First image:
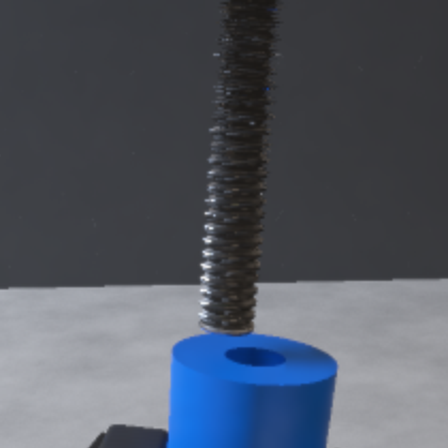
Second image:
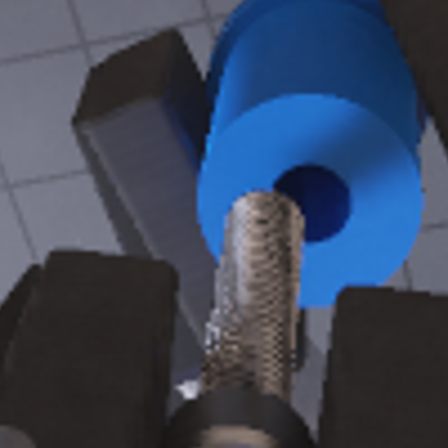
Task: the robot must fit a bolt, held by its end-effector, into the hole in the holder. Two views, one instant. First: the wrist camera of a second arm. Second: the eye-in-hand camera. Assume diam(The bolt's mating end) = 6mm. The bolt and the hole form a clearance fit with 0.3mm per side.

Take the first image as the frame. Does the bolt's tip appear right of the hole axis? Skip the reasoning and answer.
no
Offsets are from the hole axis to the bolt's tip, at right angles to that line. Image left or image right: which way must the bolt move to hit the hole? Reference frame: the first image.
Image right
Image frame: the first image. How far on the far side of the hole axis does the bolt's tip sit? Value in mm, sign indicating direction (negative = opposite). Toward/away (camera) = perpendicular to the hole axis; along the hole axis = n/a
+0.9
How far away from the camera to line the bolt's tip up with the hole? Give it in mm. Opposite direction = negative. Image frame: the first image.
-0.9
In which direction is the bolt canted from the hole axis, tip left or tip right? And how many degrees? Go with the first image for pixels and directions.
0 deg
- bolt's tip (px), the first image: [226, 328]
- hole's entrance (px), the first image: [255, 356]
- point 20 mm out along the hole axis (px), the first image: [275, 143]
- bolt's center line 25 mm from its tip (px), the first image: [248, 45]
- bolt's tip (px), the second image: [265, 223]
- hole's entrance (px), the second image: [309, 204]
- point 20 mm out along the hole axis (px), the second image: [301, 314]
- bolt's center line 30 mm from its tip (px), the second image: [243, 408]
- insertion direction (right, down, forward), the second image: [0.02, -0.52, 0.85]
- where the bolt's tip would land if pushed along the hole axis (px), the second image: [266, 211]
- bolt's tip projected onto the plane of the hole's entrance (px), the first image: [224, 351]
